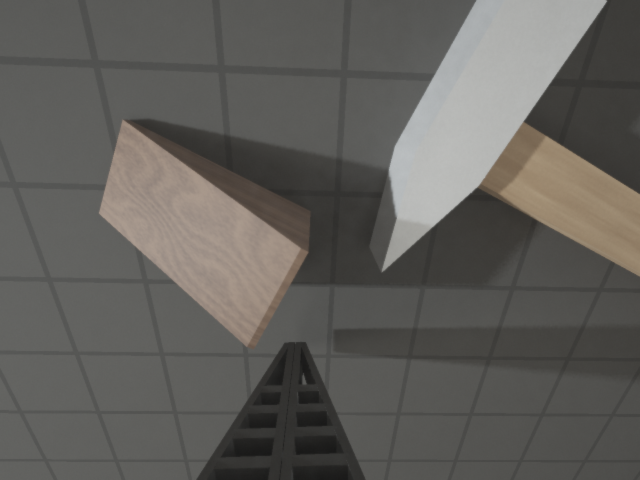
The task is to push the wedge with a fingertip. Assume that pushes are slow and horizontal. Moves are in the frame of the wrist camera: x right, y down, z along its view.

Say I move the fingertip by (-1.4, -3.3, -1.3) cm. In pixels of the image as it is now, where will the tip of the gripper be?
(252, 276)

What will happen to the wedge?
It slides along with almost no turn.
